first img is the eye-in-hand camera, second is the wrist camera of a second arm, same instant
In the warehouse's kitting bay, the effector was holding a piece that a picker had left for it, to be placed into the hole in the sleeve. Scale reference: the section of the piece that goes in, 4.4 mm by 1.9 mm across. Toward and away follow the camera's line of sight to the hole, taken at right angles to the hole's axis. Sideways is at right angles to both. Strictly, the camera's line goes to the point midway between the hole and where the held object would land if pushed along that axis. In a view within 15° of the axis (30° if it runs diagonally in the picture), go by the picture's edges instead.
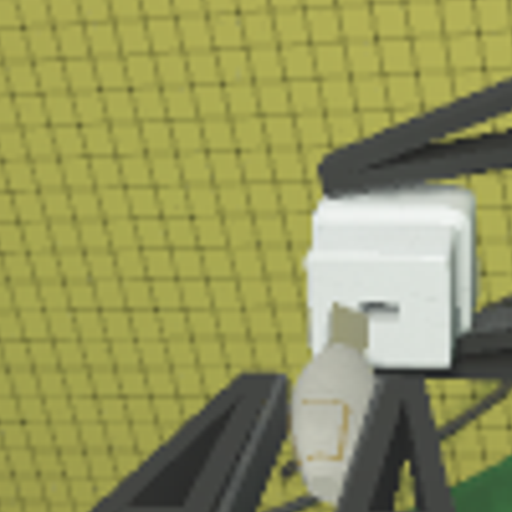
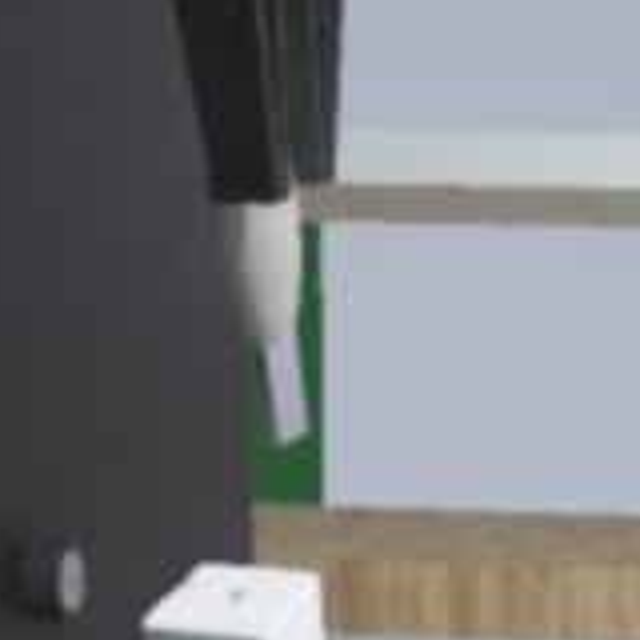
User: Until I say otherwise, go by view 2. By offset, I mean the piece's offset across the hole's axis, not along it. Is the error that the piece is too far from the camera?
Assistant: No
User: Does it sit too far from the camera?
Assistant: No.
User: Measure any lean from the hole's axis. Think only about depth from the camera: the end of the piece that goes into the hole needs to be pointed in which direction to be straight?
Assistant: Toward the camera
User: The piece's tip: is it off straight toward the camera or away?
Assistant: Away, by 5°.
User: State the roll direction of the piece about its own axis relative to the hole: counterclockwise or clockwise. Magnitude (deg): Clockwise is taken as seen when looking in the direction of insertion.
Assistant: Can't tell exactly from this view: probably between 30° clockwise and 6° counterclockwise. I'd look again from closer, or from another side.
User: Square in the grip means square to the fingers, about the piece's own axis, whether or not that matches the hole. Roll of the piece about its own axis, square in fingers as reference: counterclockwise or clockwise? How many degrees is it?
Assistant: Unclear from this view: somewhere between 40° clockwise and 4° clockwise. A closer look or another angle would help.
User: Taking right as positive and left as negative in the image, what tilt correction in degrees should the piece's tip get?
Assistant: -4°
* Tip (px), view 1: (348, 315)
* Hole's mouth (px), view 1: (379, 312)
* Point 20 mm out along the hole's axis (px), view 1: (355, 382)
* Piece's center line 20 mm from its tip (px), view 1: (340, 398)
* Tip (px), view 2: (288, 437)
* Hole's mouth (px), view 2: (232, 597)
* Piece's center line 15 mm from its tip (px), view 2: (267, 299)
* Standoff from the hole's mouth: 19.4 mm
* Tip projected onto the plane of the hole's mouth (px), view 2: (300, 601)
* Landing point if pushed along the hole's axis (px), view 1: (373, 252)
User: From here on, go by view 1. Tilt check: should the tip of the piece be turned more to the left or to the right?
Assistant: right
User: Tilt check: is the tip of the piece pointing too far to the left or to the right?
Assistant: left
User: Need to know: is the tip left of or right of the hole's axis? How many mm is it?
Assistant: 3.3 mm left
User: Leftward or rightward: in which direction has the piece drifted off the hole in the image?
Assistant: Leftward
